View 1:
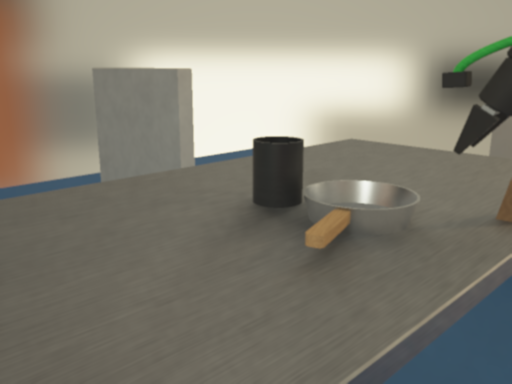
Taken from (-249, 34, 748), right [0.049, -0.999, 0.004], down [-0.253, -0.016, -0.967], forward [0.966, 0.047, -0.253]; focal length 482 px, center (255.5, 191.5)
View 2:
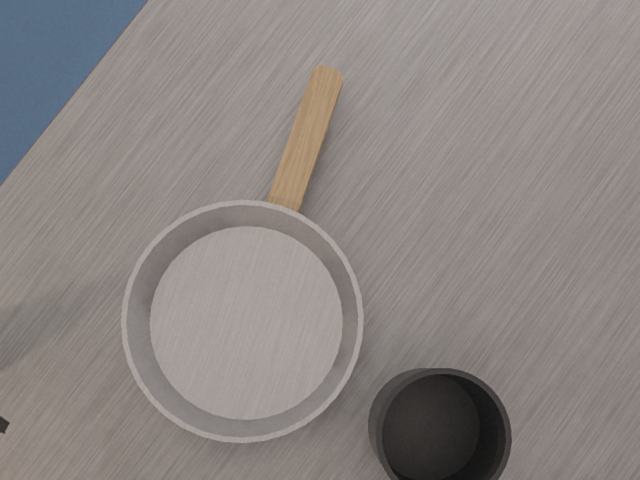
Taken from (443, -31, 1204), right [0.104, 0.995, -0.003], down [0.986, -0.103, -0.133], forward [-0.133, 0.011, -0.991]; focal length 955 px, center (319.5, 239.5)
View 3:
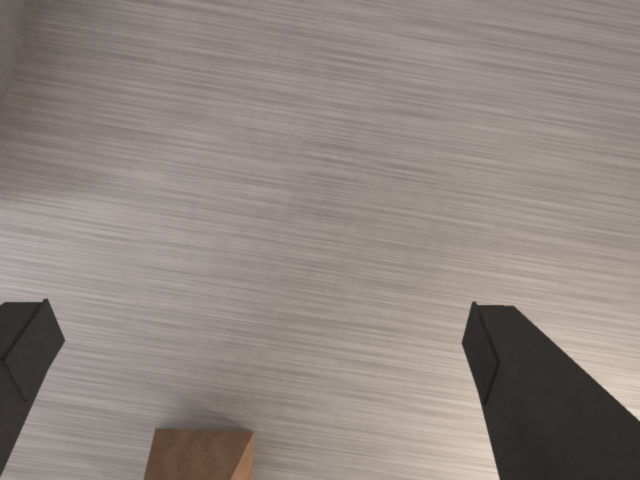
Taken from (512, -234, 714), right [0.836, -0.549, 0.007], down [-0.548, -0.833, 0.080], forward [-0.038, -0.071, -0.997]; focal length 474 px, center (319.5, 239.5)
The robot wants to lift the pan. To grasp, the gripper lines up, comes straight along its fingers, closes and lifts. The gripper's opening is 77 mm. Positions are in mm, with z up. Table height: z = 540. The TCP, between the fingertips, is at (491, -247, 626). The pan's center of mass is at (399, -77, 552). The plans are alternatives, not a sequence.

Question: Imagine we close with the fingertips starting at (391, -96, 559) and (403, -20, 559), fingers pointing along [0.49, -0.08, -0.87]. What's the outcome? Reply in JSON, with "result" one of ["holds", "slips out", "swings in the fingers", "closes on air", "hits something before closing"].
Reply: {"result": "hits something before closing"}

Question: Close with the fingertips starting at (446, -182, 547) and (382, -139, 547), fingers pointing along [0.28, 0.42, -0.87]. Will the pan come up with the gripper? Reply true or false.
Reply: false
